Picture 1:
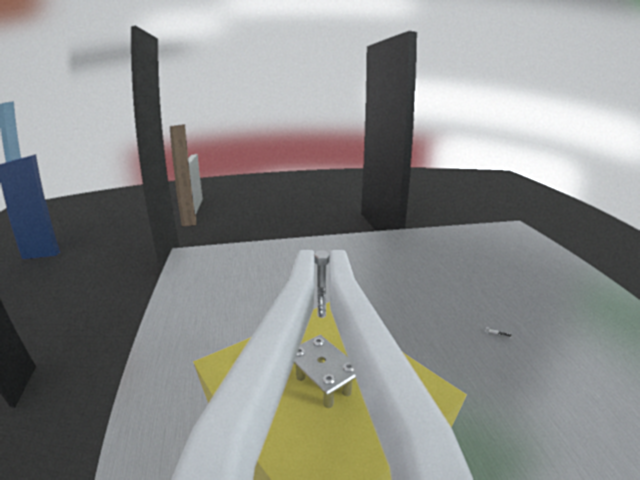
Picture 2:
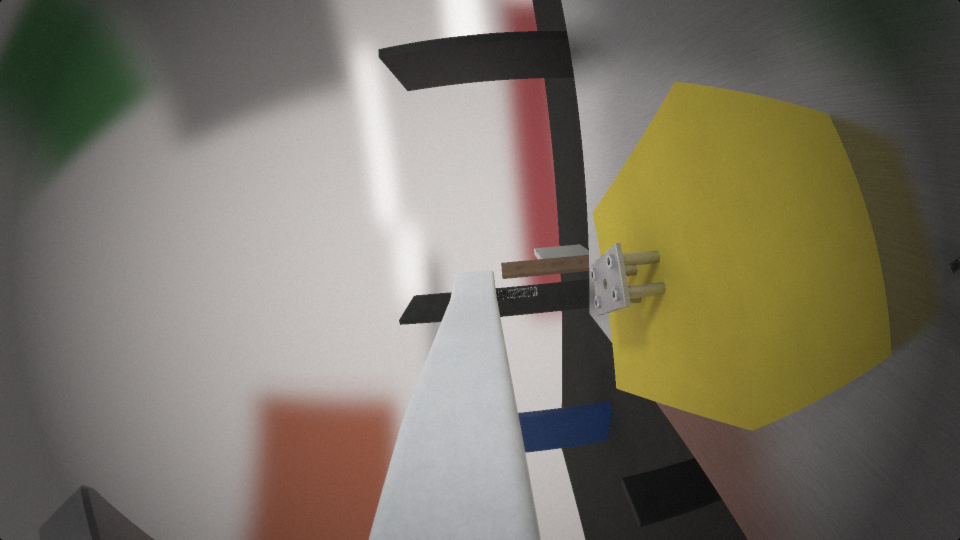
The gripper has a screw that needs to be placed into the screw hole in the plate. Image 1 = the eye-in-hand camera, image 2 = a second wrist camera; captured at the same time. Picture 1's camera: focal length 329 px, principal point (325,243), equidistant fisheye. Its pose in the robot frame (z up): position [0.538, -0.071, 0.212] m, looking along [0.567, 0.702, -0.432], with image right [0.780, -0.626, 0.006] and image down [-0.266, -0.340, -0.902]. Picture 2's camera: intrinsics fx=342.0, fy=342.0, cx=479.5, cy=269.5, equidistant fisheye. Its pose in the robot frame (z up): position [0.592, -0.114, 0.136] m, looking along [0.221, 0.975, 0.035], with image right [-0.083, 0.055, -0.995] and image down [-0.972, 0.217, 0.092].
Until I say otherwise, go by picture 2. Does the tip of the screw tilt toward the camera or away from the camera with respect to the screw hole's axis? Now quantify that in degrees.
0.0°
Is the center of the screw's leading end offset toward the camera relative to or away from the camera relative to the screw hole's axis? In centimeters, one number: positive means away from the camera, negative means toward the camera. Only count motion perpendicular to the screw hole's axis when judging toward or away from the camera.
0.0
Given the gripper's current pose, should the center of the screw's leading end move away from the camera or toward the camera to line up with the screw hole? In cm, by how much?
0.0 cm
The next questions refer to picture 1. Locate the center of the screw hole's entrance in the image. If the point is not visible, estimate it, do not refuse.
(321,359)
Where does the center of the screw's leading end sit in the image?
(321,315)
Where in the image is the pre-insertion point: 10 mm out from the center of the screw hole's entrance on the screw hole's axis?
(321,345)
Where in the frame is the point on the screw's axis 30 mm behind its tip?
(321,257)
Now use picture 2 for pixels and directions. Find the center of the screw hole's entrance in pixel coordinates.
(605,284)
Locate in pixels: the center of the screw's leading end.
(536,291)
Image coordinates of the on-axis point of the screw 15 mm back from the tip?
(499,294)
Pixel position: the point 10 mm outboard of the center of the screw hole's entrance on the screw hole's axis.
(582,286)
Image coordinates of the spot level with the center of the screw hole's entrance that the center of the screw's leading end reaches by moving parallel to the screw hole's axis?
(605,284)
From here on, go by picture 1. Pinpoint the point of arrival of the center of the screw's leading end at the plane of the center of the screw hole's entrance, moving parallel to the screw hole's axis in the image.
(321,359)
